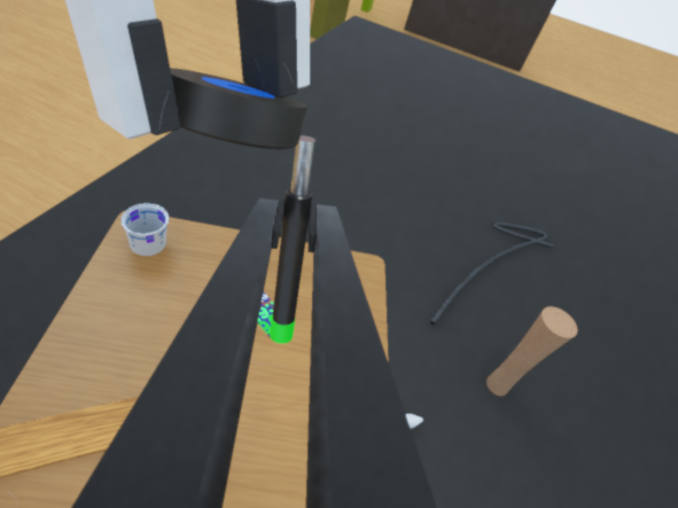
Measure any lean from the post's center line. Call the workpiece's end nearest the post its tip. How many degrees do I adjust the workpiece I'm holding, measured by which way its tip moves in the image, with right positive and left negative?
8°
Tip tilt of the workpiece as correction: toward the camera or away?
As correction, the tip should be tilted 8° away from the camera.
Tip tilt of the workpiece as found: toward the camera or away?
As found, the tip is tilted 8° toward the camera.
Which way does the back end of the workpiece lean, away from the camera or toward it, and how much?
Away from the camera, 8 degrees.
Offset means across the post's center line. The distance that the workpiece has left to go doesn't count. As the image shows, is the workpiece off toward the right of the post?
No
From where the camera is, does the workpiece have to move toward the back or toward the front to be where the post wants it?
back
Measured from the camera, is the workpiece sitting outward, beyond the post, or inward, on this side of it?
Inward
